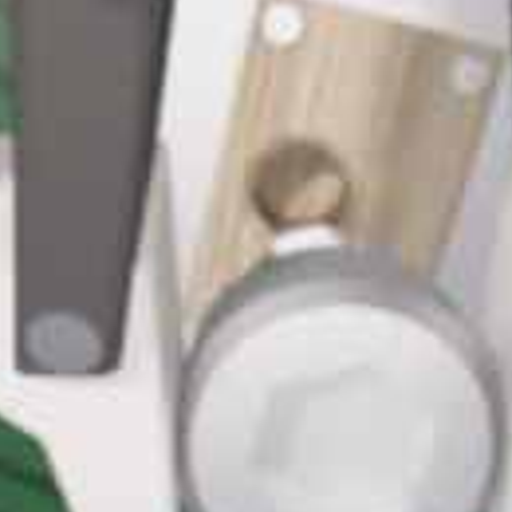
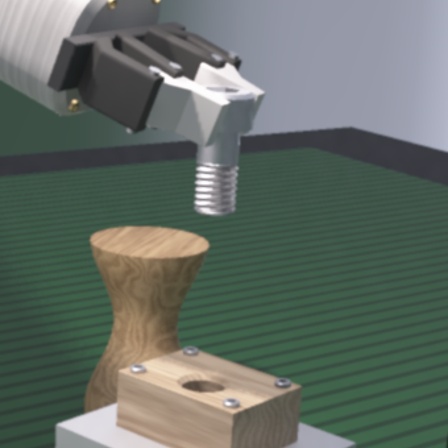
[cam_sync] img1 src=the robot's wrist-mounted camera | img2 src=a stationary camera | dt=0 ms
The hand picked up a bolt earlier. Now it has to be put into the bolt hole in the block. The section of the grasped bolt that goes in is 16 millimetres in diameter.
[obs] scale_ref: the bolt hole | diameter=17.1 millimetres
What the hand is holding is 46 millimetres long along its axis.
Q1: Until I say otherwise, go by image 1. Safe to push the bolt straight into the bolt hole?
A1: Yes. It's lined up and straight, so slide it straight in.
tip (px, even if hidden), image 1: (316, 294)
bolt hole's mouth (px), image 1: (301, 194)
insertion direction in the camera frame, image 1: [0.00, -0.37, 0.93]
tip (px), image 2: (214, 211)
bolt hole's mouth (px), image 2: (203, 382)
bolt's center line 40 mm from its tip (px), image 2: (221, 105)
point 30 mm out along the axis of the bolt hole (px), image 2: (208, 310)
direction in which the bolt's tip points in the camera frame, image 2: [-0.06, 0.96, 0.29]
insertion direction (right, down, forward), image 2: [-0.07, 0.95, 0.29]
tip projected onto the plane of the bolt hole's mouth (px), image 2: (203, 383)
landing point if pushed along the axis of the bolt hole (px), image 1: (301, 194)
